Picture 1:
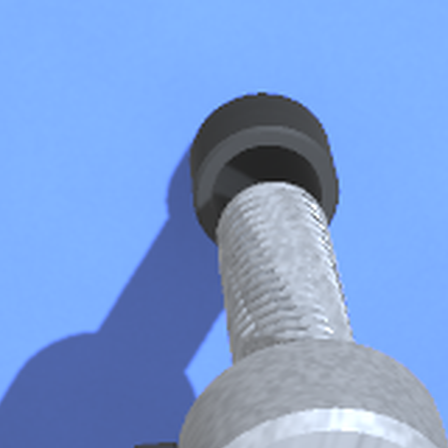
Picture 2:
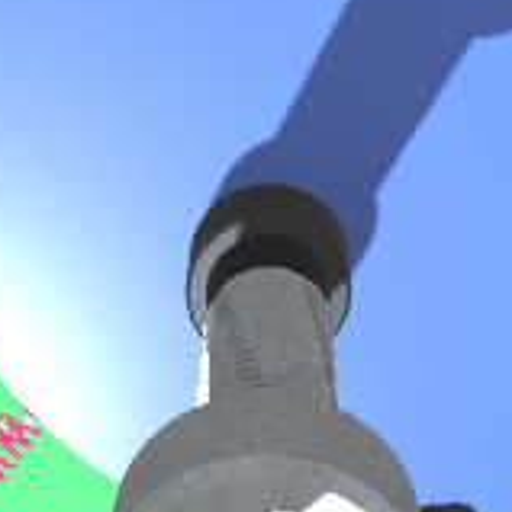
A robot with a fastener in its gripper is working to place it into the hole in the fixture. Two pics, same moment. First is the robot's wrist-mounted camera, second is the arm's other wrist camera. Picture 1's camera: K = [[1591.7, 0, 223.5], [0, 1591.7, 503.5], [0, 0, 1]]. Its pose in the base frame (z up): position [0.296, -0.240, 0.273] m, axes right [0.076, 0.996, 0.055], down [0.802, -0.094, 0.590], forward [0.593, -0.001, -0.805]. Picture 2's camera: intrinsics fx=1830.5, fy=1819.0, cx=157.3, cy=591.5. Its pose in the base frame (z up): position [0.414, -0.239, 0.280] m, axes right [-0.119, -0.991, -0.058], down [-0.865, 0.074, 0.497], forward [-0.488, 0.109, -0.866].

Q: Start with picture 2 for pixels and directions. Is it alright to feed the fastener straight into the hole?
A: Yes. It's lined up and straight, so push it straight in.
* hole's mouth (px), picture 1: [266, 197]
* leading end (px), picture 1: [271, 230]
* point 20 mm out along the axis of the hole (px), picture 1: [285, 303]
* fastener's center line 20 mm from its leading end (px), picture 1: [291, 345]
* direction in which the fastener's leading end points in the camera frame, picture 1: [-0.06, -0.59, 0.81]
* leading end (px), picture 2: [268, 323]
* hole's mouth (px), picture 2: [268, 294]
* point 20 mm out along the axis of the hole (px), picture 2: [266, 392]
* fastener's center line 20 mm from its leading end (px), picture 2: [267, 430]
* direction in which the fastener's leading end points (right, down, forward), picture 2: [0.06, -0.50, 0.87]
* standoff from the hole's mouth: 6.7 mm
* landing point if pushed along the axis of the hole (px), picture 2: [269, 293]
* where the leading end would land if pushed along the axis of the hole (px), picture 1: [265, 197]
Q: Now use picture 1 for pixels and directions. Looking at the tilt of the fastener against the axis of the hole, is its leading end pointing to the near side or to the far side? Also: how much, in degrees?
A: 0 deg
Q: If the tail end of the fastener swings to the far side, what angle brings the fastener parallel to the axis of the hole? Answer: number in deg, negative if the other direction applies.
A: 0
